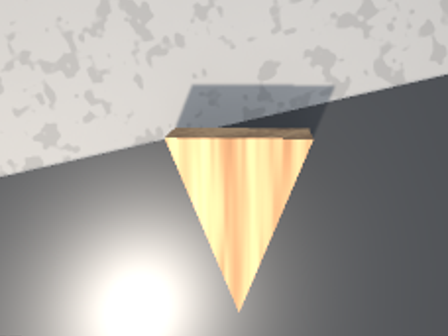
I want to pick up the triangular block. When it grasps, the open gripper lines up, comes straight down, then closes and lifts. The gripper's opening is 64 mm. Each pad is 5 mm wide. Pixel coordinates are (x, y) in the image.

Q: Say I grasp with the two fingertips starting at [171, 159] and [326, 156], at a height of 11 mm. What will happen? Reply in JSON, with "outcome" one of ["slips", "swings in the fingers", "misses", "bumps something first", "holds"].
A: {"outcome": "holds"}
